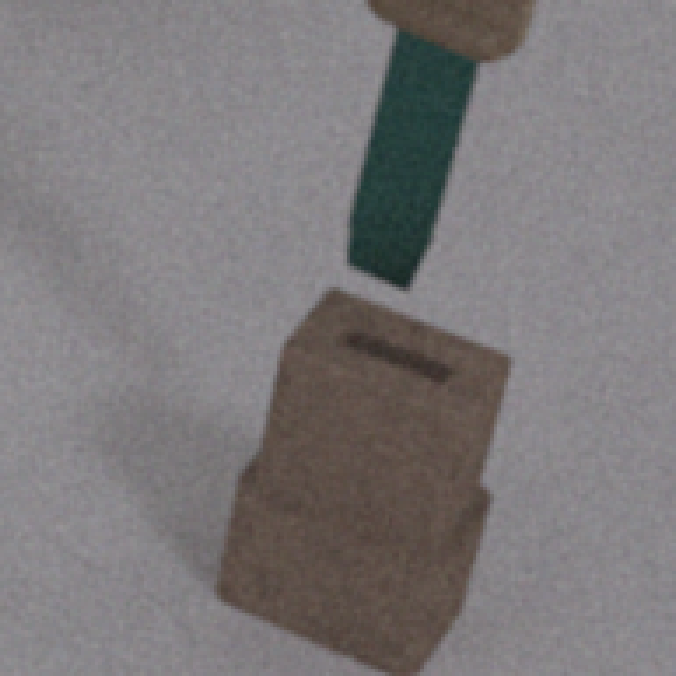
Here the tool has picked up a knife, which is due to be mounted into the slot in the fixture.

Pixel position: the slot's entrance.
(397, 351)
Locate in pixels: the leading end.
(377, 277)
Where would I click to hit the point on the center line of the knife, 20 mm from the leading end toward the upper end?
(409, 155)
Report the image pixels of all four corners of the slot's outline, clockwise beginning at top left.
(355, 323), (454, 363), (441, 379), (341, 340)
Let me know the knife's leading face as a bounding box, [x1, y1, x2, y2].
[346, 263, 409, 292]
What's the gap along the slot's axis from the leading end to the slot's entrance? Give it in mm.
1.3 mm
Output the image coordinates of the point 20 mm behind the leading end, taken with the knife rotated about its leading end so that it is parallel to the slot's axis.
(405, 158)
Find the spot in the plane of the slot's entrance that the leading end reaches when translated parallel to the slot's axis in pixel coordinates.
(375, 285)
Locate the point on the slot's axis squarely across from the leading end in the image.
(399, 343)
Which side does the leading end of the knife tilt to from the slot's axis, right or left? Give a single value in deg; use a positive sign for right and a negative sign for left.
-1
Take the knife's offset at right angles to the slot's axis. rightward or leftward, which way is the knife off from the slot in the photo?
leftward
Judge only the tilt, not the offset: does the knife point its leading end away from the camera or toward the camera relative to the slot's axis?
Toward
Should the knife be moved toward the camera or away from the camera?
toward the camera
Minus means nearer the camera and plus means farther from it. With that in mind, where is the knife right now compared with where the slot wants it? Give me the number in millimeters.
+13.2 mm
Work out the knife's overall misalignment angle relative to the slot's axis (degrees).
3
